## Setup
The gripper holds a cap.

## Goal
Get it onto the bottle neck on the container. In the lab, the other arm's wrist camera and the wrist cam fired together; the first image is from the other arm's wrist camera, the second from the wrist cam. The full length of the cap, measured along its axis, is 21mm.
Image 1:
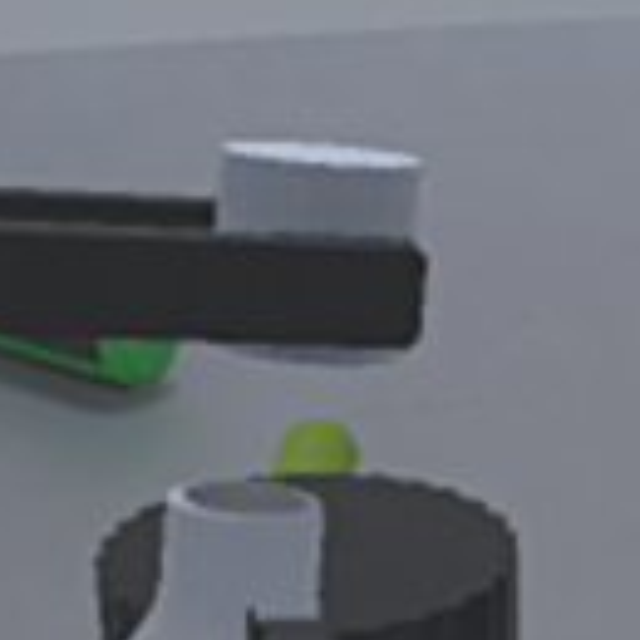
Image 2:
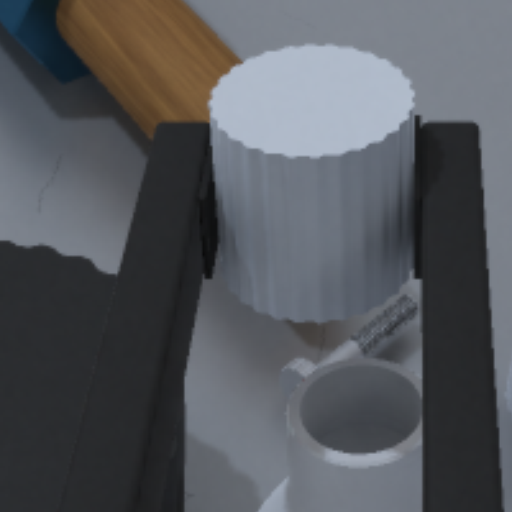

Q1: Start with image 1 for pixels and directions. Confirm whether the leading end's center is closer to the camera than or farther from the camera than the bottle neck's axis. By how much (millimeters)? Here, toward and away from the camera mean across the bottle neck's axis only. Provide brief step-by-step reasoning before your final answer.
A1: Image 1: leading end at (305, 346), bottle neck at (245, 498)
Image 2: leading end at (317, 257), bottle neck at (361, 408)
Let g be the gap along the axis, d the offset away from image 1's camera, and s the offset to the right in image 1
s ≈ 5.1 mm
In image 1 it looks 17.3 mm out along the axis: 0.97 g + 0.24 d = 17.3
In image 2 it looks -4.5 mm across the axis (right is positive): -0.96 d + 0.29 s = -4.5
Solving: g = 16.3 mm, d = 6.2 mm
Final answer: Farther, 6.2 mm
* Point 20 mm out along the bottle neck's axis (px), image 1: (260, 318)
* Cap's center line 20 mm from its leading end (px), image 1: (320, 166)
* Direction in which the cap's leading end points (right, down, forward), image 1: [-0.08, 0.98, 0.18]
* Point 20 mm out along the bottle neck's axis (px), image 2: (358, 268)
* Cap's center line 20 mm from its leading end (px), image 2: (312, 109)
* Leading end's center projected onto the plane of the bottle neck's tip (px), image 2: (321, 367)
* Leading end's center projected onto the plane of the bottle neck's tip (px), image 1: (293, 489)
